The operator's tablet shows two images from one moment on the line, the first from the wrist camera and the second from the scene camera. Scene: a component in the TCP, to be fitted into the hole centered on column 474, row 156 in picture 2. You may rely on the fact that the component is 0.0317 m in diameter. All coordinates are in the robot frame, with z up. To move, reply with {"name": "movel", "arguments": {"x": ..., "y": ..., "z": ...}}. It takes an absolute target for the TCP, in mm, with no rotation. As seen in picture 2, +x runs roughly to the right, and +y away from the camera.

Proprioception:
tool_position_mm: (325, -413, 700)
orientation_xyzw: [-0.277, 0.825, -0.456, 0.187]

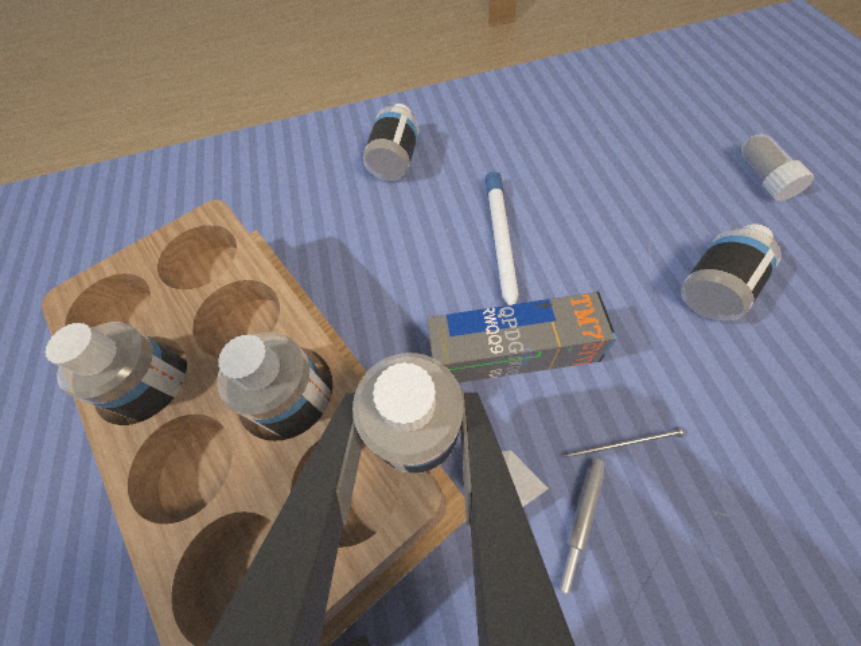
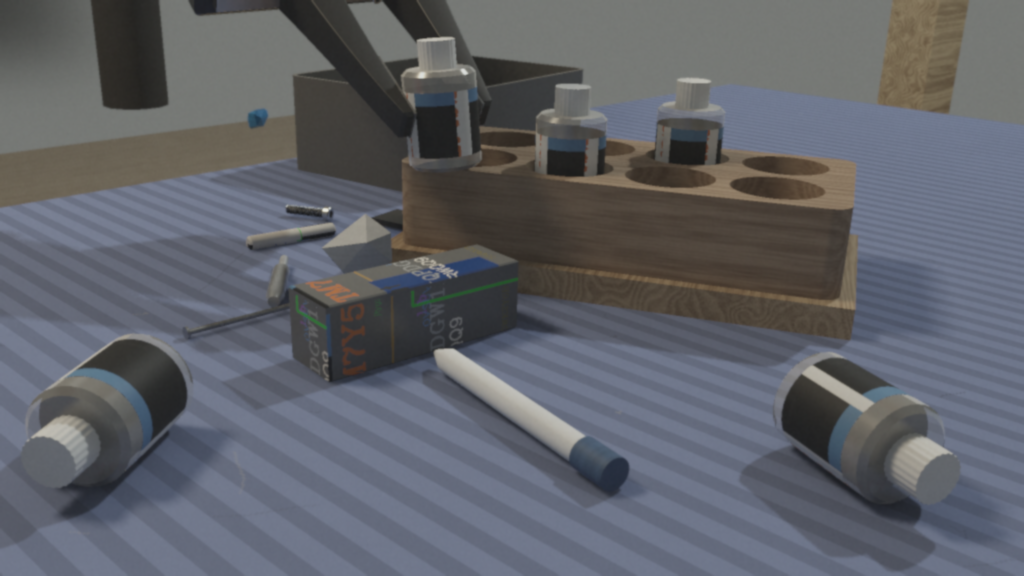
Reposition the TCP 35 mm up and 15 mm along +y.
{"name": "movel", "arguments": {"x": 325, "y": -398, "z": 735}}
